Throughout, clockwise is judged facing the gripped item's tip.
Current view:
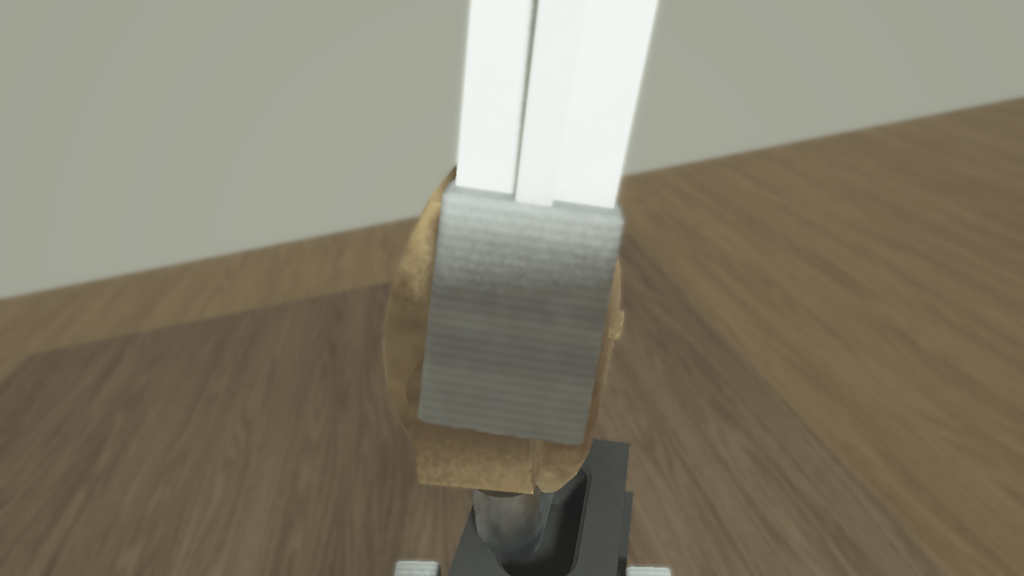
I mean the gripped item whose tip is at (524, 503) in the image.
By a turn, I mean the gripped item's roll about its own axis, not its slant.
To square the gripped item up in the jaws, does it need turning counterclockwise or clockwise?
clockwise
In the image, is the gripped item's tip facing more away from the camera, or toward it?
away
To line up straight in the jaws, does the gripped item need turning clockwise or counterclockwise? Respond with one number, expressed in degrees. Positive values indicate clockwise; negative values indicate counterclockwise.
9.0
